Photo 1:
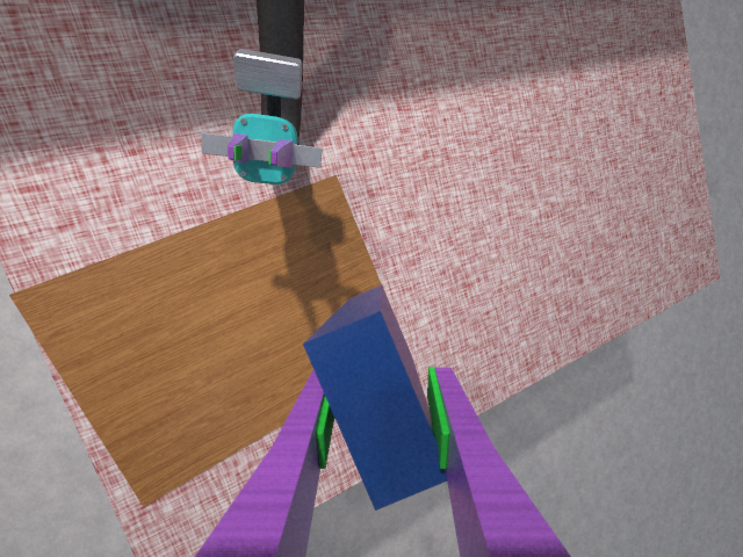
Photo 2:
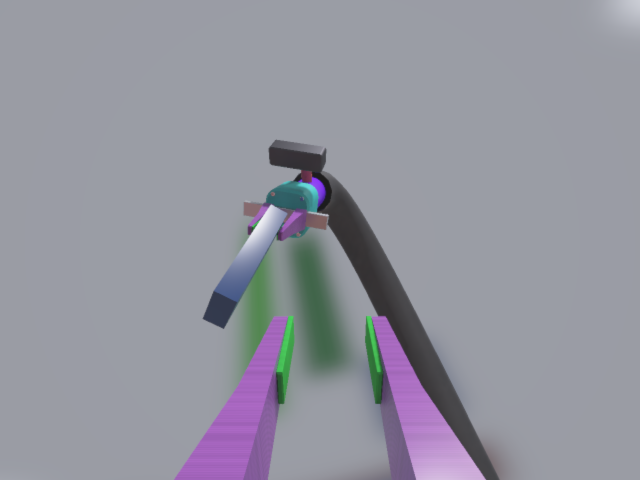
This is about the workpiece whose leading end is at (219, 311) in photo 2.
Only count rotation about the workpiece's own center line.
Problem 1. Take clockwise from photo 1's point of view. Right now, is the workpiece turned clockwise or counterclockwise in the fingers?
counterclockwise

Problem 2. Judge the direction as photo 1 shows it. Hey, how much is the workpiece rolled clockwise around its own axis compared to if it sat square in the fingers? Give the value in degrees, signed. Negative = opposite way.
-23

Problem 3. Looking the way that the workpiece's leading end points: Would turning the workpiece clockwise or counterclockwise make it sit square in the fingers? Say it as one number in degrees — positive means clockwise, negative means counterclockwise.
23
